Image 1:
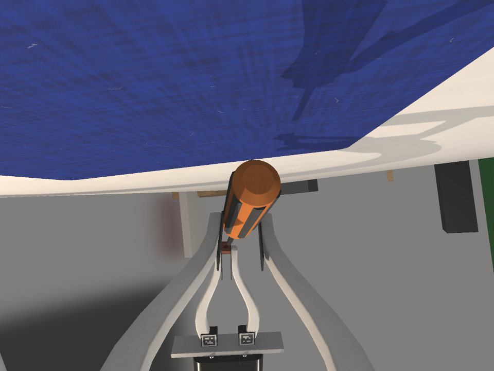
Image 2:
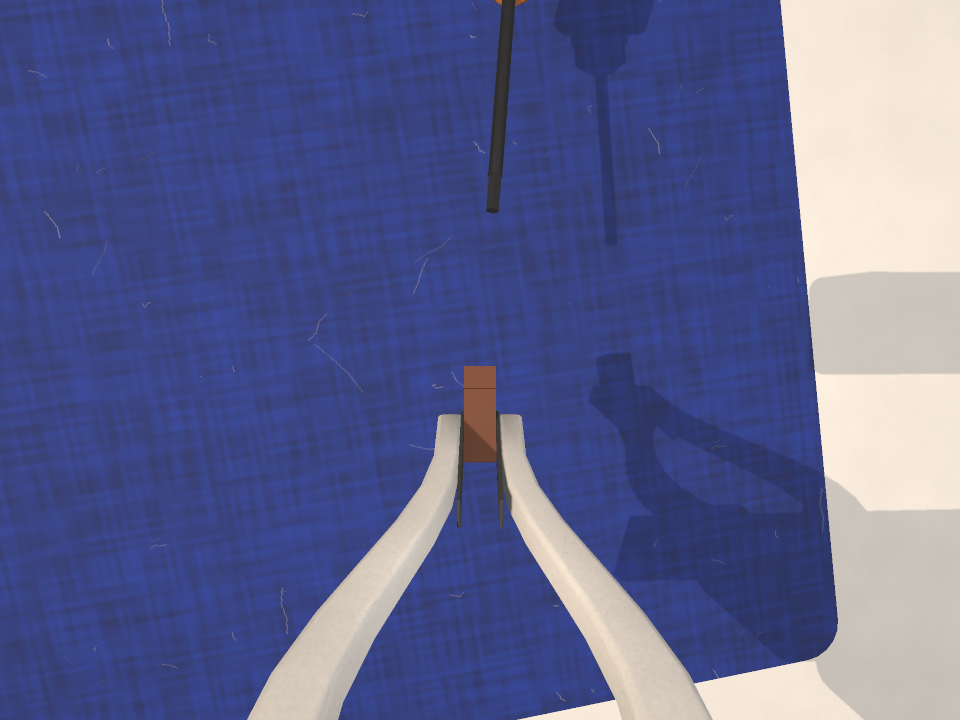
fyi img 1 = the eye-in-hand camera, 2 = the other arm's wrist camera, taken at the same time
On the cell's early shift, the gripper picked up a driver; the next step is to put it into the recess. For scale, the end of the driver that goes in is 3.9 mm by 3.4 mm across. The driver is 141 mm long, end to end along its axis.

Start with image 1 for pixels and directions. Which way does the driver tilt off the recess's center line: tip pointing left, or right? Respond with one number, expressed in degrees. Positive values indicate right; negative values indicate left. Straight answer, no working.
-4
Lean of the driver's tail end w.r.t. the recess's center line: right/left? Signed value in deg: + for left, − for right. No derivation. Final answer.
-4
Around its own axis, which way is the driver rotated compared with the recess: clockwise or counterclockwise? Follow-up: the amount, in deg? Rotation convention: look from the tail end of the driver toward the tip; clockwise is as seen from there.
Can't tell exactly from this view: probably between 10 deg clockwise and 42 deg counterclockwise. A closer look or another angle would help.
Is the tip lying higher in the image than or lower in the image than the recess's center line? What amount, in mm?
lower, 3.3 mm
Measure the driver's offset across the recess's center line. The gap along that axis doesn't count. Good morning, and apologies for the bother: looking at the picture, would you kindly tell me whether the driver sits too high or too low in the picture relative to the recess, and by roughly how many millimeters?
Too low, by 3.3 mm
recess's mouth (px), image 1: (225, 246)
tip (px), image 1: (229, 243)
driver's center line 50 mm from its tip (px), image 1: (234, 230)
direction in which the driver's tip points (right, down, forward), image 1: [-0.12, 0.32, 0.94]
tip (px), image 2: (492, 210)
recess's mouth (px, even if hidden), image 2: (480, 368)
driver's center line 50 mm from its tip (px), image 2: (505, 45)
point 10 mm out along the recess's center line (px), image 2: (480, 331)
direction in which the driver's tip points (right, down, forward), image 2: [-0.08, 0.98, -0.18]
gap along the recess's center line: 42.4 mm
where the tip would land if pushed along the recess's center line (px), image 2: (493, 366)
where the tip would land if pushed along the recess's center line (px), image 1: (229, 249)
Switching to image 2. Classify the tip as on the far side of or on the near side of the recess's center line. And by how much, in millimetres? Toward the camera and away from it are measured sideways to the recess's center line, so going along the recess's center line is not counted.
near side, 3.3 mm
